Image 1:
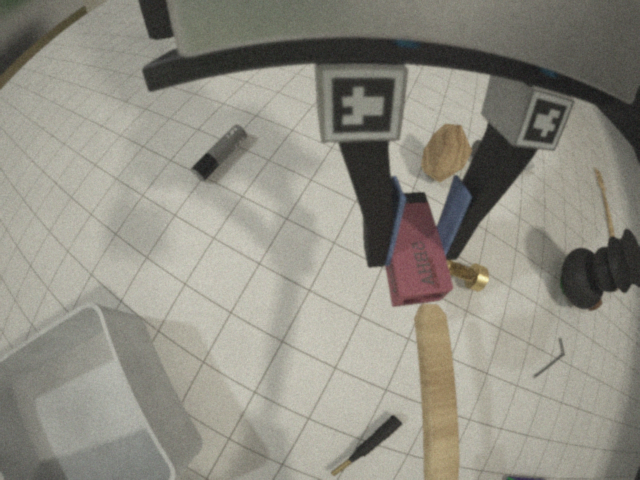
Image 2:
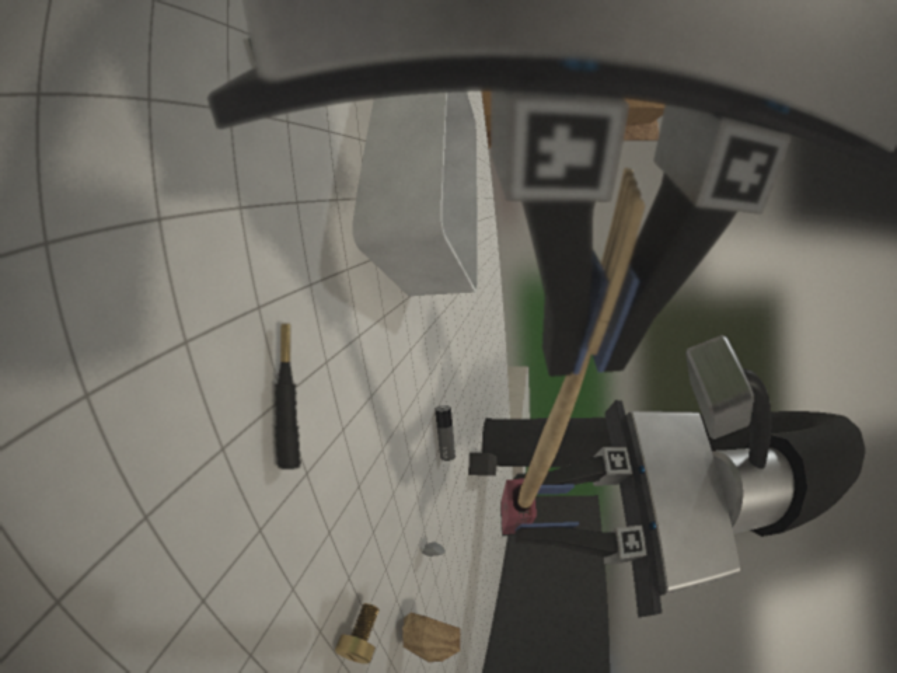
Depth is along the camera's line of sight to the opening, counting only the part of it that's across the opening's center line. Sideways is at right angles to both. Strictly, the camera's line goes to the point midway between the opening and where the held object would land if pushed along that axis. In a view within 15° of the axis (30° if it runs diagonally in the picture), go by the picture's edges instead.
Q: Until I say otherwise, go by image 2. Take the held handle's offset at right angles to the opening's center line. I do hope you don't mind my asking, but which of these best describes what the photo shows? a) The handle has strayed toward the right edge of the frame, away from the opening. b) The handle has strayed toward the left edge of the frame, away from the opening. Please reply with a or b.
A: a
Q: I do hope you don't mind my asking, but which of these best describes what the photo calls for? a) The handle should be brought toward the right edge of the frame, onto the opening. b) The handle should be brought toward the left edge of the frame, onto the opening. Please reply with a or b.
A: b
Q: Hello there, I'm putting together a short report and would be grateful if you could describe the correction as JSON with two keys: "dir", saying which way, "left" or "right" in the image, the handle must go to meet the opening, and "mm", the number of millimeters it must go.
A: {"dir": "left", "mm": 1.9}
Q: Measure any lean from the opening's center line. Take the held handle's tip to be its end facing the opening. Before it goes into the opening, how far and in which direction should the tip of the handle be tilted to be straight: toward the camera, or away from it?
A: 4.4° away from the camera
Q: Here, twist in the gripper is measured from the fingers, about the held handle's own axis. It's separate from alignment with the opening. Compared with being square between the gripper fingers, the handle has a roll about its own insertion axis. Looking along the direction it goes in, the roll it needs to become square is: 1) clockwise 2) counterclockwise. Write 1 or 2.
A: 2
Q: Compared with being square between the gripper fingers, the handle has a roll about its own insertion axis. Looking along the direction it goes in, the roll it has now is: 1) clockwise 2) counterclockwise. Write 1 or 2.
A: 1
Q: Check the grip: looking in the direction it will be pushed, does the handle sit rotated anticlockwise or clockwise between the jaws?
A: It sits rotated clockwise between the jaws.
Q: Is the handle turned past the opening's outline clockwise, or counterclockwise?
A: clockwise
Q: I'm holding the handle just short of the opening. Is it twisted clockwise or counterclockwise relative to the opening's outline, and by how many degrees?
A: Clockwise, 15.6 degrees.
